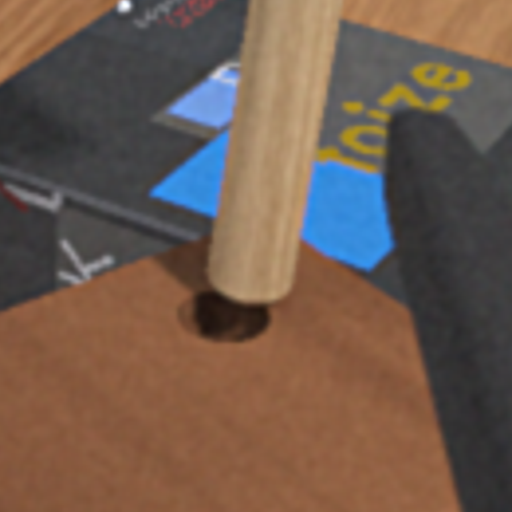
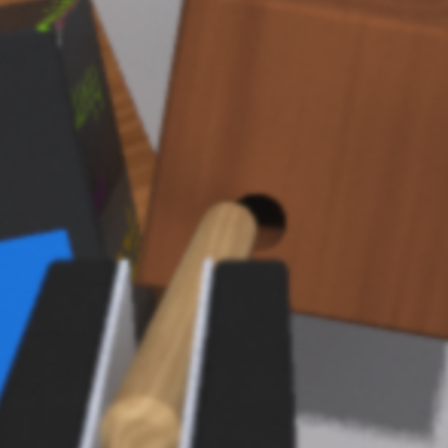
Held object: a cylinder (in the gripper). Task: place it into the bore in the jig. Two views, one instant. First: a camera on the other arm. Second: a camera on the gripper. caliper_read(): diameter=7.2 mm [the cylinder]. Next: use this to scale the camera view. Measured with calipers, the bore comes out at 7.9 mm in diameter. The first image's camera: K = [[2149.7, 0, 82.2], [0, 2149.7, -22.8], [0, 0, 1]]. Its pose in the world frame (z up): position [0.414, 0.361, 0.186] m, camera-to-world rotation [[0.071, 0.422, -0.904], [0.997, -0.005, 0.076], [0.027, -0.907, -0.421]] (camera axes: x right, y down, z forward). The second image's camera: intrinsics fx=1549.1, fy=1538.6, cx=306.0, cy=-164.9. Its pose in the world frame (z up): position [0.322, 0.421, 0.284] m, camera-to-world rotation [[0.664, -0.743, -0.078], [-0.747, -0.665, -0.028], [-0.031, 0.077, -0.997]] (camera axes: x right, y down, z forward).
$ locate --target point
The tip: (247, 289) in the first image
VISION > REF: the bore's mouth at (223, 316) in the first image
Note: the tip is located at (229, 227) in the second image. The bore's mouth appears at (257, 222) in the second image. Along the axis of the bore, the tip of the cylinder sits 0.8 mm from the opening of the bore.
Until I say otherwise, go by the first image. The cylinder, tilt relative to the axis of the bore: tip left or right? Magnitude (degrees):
5 degrees left
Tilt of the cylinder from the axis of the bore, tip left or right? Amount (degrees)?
5 degrees left
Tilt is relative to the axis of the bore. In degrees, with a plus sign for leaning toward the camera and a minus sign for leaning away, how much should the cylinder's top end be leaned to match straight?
-2°
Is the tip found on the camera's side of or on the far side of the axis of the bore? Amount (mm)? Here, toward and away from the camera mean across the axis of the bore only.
3.2 mm to the far side
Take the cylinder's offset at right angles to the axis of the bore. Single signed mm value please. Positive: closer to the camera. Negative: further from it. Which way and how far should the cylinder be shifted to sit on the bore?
3.2
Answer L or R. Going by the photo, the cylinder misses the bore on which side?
R
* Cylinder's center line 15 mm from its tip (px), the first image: (272, 139)
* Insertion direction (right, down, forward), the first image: [-0.03, 0.91, 0.42]
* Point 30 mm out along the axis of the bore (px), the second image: (240, 308)
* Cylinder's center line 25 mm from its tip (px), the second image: (206, 281)
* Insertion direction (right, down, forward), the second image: [0.03, -0.08, 1.00]
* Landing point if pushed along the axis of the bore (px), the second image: (229, 225)
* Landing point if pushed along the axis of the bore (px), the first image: (247, 297)
